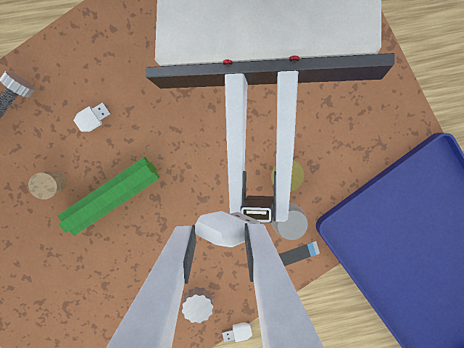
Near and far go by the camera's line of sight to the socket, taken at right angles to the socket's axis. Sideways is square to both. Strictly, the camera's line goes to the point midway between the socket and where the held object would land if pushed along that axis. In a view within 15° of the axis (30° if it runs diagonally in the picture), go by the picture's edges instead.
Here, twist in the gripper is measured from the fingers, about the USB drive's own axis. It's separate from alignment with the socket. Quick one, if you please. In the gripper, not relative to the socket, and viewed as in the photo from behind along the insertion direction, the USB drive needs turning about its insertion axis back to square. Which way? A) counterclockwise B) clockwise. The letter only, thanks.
A
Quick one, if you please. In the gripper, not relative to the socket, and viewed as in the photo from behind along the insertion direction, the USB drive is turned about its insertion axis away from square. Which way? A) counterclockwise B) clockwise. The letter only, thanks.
B
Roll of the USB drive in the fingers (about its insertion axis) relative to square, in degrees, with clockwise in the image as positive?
19°
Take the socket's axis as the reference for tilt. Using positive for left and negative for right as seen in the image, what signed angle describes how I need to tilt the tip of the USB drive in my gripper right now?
21°
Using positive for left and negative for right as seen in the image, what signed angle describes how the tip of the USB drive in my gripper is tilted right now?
-21°
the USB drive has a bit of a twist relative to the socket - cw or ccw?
cw
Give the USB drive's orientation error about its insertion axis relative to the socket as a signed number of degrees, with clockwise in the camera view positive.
15°
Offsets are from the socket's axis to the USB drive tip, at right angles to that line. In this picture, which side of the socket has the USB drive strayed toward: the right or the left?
It has strayed toward the left.
